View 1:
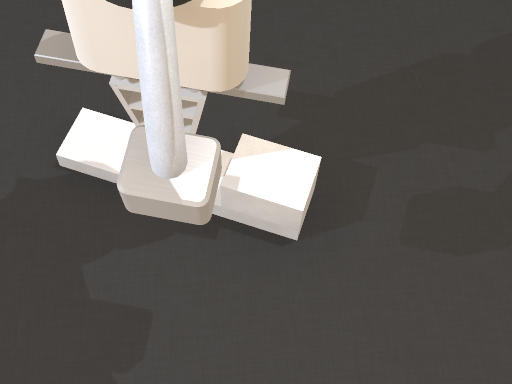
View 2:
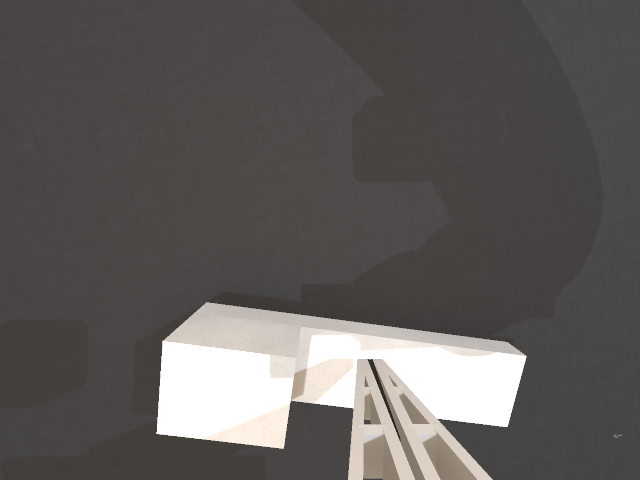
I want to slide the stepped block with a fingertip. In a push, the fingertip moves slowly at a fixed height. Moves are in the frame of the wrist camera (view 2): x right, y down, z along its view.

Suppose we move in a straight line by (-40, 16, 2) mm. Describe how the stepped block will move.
It slides along with almost no turn.
